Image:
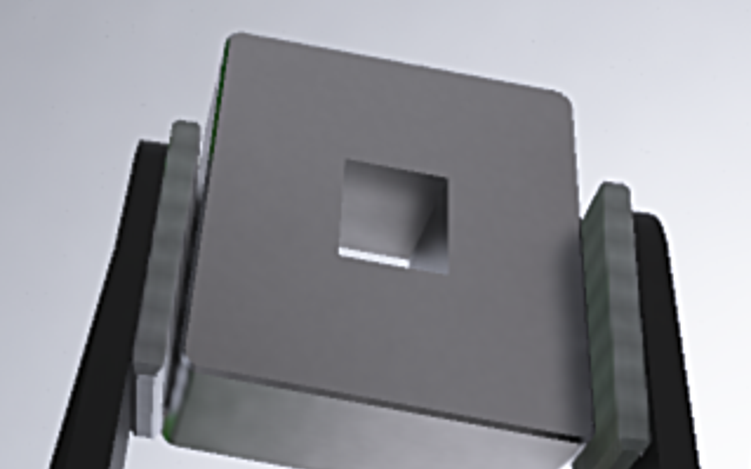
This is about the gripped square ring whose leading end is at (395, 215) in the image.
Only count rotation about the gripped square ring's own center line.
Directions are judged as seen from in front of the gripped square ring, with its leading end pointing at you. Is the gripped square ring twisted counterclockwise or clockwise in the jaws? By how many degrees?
0°

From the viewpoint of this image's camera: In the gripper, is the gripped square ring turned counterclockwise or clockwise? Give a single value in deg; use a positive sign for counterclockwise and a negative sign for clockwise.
0

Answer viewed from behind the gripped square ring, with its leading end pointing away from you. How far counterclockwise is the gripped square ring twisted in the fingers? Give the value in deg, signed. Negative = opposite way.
0
